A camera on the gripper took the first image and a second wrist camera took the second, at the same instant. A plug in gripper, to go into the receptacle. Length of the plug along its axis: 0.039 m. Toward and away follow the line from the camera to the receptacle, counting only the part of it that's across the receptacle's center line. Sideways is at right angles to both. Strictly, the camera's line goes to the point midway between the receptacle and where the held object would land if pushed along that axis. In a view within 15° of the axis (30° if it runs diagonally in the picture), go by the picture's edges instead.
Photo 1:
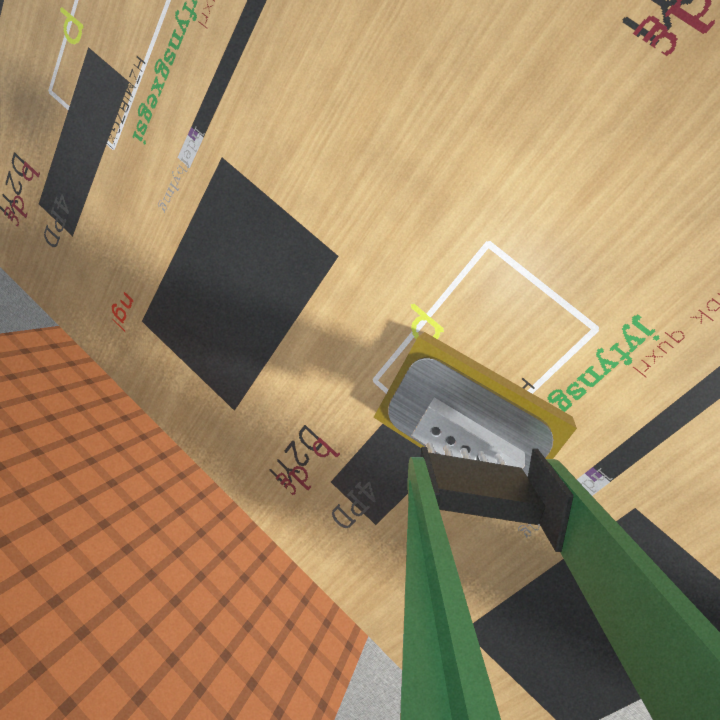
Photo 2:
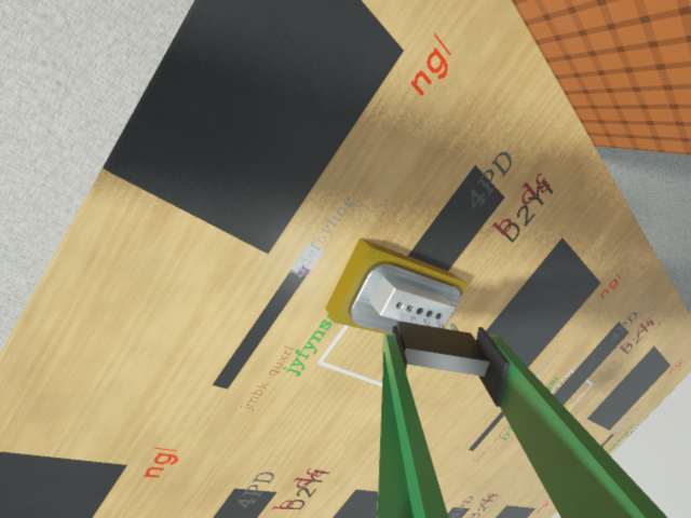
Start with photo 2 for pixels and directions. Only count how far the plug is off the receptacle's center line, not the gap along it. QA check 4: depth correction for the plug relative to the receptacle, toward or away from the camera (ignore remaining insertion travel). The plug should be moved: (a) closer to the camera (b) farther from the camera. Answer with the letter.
a

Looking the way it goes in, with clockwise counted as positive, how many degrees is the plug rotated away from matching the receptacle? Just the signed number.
-15

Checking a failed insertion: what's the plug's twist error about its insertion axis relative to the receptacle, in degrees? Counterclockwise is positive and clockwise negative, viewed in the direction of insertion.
15°

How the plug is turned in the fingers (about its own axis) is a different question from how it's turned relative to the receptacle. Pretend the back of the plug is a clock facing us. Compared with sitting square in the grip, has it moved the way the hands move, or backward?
It has moved the way the hands move, 10°.

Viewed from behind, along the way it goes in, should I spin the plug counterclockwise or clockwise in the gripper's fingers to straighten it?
counterclockwise

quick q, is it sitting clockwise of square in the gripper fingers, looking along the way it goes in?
yes

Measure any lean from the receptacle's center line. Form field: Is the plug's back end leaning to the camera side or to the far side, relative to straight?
The back end leans 18° to the camera side.

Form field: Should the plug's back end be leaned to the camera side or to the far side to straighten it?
The back end should be leaned 18° to the far side.

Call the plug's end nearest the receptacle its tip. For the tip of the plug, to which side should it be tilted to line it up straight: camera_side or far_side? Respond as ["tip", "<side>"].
["tip", "camera_side"]

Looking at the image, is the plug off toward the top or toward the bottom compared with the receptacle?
It's off toward the bottom of the image.
